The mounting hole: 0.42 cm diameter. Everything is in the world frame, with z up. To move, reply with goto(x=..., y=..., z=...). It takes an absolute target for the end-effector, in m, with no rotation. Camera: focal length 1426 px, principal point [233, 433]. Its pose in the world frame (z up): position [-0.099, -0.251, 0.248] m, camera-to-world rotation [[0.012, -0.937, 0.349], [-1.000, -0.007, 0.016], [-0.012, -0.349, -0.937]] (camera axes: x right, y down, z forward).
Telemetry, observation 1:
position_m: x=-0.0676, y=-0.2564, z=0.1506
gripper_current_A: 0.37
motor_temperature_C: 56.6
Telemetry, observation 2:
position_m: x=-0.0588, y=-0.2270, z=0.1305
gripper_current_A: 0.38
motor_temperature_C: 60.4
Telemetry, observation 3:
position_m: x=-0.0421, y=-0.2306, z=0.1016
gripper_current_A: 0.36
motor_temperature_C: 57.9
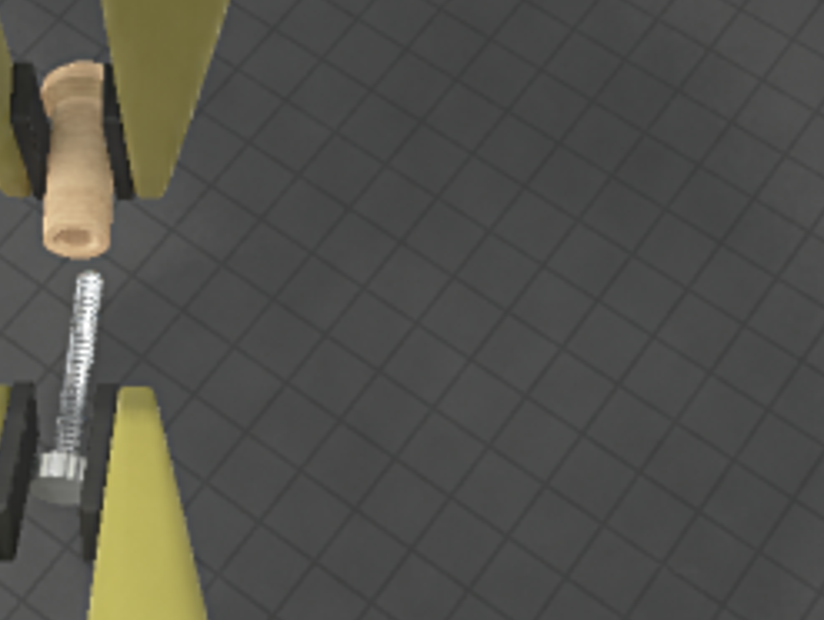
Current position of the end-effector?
x=-0.0421, y=-0.2306, z=0.1016
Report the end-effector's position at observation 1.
x=-0.0676, y=-0.2564, z=0.1506
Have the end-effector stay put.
goto(x=-0.0421, y=-0.2306, z=0.1016)
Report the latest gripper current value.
0.36 A
